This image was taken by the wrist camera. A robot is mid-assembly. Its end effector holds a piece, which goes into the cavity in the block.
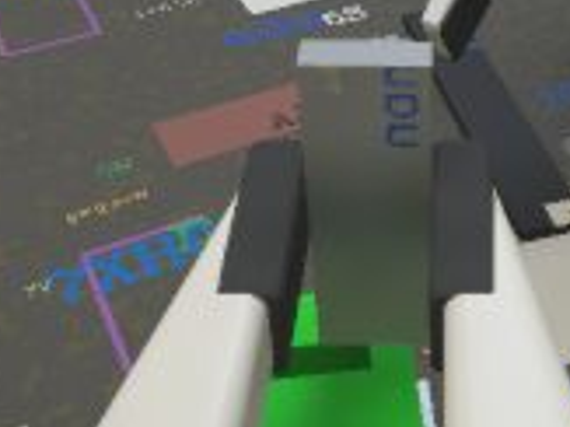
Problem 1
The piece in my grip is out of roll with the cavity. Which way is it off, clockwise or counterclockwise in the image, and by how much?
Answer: Clockwise, by 8°.

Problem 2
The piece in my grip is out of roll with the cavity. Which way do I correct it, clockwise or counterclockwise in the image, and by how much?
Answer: Counterclockwise, by 8°.

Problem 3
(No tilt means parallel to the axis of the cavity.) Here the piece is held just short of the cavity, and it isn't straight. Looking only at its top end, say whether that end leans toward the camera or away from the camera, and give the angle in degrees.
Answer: Toward the camera, 3°

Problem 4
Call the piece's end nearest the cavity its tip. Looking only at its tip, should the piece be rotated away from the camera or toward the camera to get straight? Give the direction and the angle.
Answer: Toward the camera, 3°

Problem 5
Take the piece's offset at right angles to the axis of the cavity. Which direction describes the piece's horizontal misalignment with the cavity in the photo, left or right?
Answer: Right

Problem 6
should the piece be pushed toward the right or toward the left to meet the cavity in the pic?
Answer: toward the left
